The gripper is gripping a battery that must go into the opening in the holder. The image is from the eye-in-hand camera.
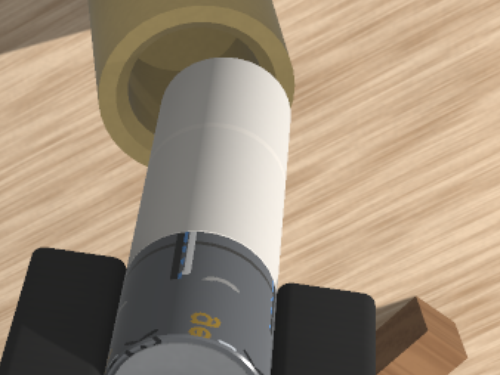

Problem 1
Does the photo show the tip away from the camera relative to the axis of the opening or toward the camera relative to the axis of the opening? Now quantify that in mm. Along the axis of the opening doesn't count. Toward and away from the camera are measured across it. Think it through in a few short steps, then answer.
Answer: Tip at (225, 112), opening at (196, 93)
Gap along the axis ≈ 3.9 mm
Pushed straight in, it lands at (221, 94)
Its miss has a component of 6.7 px away from the camera
Scale that way ≈ 7.61 px/mm
Offset = 6.7 / 7.61 = 0.9 mm
Answer: Away, 0.9 mm
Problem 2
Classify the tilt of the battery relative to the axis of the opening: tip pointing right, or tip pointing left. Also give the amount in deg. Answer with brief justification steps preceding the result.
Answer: Tip at (225, 112)
30 mm back along its center line: (202, 268)
If it were straight, that would be at (261, 274)
The difference has a component of 56.5 px left
At about 10.53 px/mm, that's 56.5 / 10.53 = 5.4 mm
Its rear end leans asin(5.4 / 30) = 10° that way, so its tip points right
Answer: Right, 10 deg
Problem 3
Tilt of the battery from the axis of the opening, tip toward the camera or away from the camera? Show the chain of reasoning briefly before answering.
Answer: If it were straight, the battery would be seen about 32° from end-on
It's seen about 30° from end-on
Its rear end leans 32 - 30 = 2° toward the camera, so its tip points away from the camera
Answer: Away
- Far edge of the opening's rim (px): (208, 148)
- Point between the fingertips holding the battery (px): (197, 307)
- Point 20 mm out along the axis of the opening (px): (216, 191)
